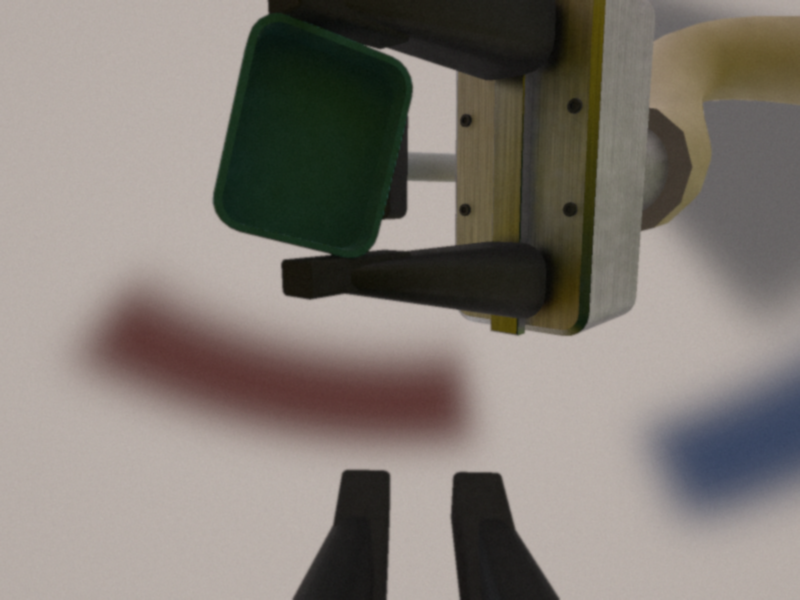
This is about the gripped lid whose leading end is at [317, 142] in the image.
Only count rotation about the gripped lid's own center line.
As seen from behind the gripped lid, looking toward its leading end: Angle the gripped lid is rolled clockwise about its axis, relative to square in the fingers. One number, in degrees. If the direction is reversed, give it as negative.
-16

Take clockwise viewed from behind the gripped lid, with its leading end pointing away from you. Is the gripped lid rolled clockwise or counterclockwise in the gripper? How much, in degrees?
Counterclockwise, 16°

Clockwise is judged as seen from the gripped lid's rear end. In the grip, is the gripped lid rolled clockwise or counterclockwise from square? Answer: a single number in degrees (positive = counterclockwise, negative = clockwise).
+16
